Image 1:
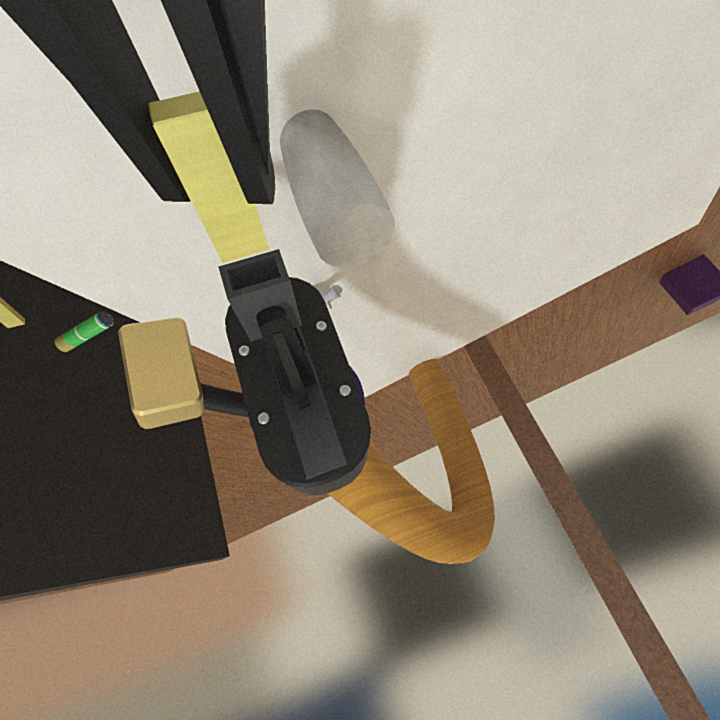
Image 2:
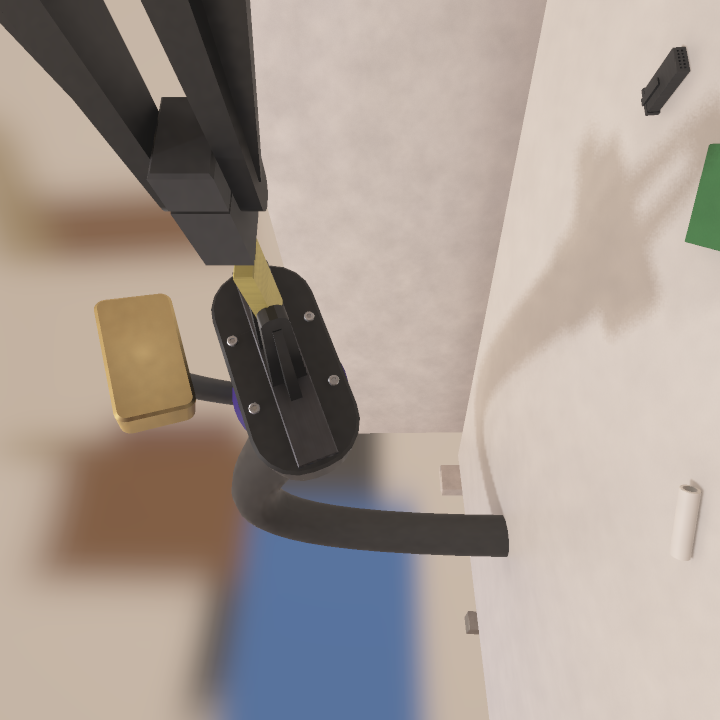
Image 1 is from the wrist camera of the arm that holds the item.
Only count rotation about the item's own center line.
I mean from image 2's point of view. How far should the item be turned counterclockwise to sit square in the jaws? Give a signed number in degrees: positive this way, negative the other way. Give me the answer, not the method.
21
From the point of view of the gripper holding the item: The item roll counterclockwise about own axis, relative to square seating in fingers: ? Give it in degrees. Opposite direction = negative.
21
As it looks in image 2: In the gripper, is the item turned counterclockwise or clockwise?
clockwise
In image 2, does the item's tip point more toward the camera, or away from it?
toward
